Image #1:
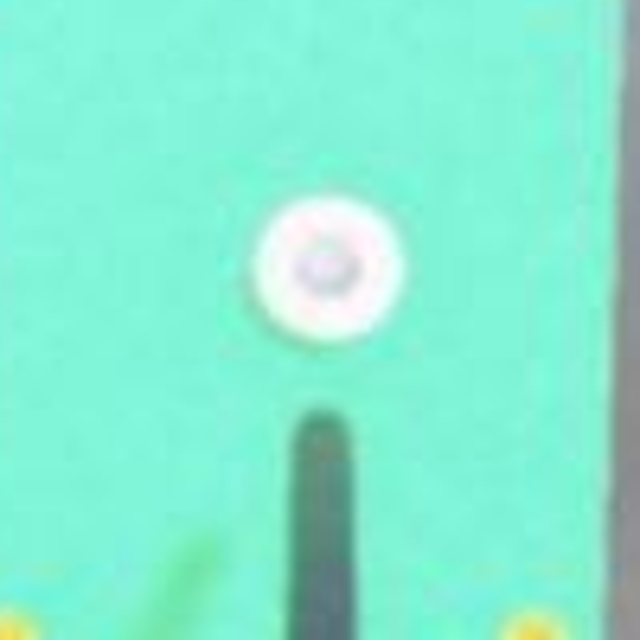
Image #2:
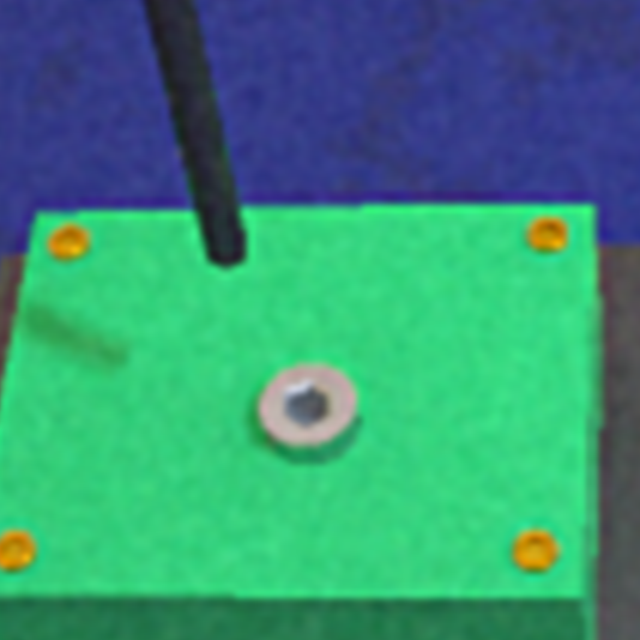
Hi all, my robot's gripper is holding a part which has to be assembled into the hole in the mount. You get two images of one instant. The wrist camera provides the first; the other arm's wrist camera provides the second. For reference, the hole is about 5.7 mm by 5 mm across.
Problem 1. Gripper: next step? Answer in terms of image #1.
Shift the part 1 mm right and 5 mm towards the camera. Then slide it straight in.
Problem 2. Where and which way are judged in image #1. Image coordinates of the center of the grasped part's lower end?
(322, 432)
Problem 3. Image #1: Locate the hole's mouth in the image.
(328, 268)
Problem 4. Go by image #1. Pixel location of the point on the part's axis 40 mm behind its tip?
(321, 611)
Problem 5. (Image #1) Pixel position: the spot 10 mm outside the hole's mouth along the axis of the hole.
(329, 302)
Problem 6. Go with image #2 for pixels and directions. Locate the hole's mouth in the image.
(307, 404)
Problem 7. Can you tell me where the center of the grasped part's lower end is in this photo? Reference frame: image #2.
(228, 254)
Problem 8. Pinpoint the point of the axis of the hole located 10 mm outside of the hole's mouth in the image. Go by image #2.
(295, 355)
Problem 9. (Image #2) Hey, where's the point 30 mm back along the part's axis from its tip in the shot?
(185, 70)
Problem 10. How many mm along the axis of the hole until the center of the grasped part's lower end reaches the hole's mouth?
29 mm
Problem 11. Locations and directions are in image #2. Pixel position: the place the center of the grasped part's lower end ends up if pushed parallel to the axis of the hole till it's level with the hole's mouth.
(269, 400)
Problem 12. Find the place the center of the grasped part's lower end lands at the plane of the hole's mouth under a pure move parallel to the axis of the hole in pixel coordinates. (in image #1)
(321, 324)
